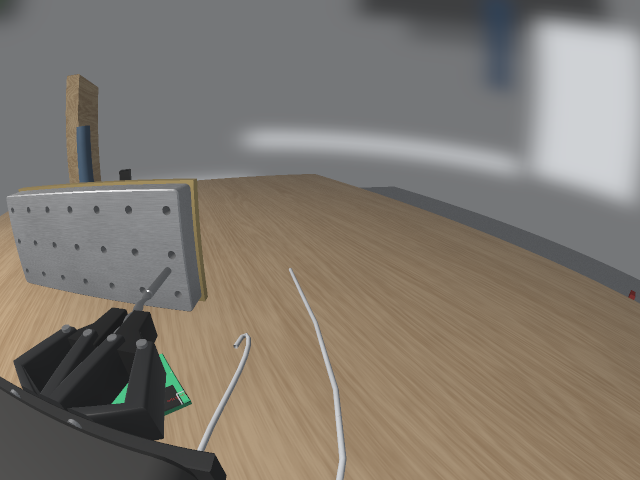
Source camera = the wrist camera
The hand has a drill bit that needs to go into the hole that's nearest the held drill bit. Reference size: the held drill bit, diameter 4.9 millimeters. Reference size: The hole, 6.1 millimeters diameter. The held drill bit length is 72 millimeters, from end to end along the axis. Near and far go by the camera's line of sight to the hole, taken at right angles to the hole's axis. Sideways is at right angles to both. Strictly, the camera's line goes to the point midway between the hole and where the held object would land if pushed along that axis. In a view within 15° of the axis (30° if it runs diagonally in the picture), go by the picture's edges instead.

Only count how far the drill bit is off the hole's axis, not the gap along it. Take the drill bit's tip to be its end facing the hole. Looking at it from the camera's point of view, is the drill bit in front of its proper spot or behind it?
behind
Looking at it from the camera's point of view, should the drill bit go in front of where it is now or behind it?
front
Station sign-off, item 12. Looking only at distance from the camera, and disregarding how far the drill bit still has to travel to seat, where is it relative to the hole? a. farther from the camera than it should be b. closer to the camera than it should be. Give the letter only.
a
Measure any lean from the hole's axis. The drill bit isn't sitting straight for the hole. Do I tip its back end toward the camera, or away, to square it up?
Away
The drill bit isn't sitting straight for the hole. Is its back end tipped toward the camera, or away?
Toward
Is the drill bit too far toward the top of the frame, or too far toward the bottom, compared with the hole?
Too far toward the bottom
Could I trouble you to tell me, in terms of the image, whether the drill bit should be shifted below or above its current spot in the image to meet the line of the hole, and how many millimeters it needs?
Above, 5 mm
